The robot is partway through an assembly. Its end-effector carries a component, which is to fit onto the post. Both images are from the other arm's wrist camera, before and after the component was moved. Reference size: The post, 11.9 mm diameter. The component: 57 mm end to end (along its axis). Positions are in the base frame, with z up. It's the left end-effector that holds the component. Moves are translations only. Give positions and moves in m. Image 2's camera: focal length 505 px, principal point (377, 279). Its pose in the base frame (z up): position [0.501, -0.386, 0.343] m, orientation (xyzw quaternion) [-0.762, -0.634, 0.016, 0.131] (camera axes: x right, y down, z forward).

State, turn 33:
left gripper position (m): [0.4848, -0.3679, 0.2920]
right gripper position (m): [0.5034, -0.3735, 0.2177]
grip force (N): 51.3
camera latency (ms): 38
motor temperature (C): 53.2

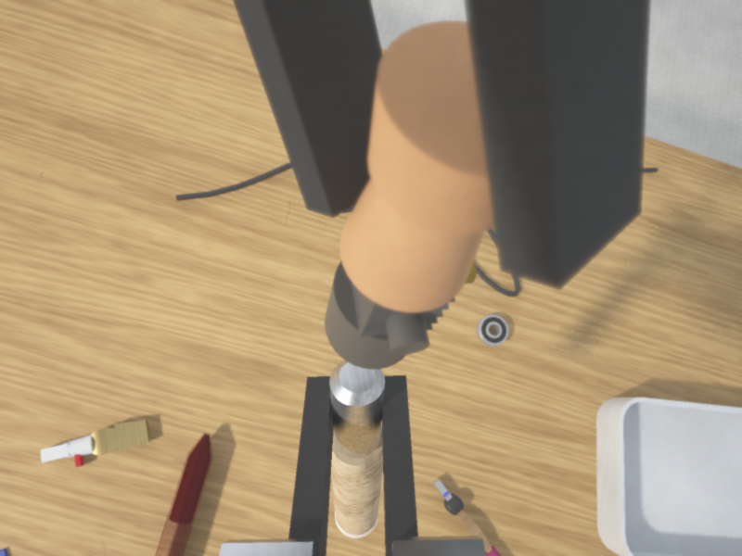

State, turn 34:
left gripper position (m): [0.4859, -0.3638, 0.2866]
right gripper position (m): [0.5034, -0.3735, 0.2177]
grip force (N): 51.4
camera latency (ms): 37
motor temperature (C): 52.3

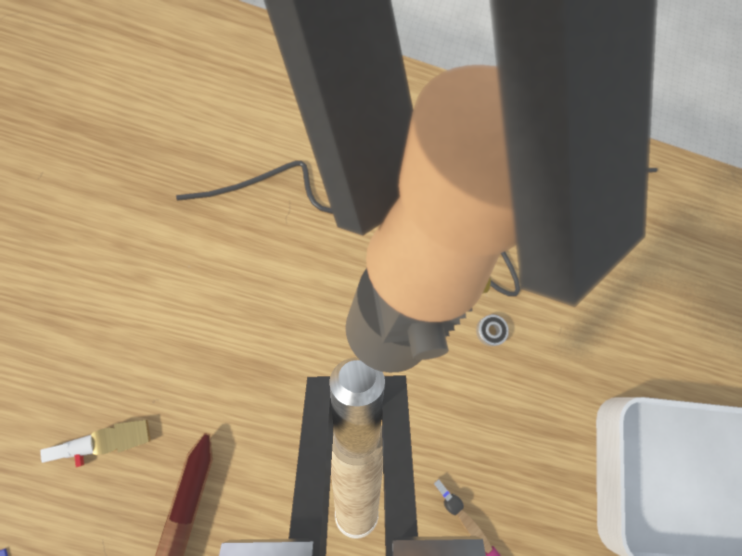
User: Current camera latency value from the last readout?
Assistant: 37 ms
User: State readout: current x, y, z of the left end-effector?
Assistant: [0.4859, -0.3638, 0.2866]
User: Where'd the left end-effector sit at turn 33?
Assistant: [0.4848, -0.3679, 0.2920]
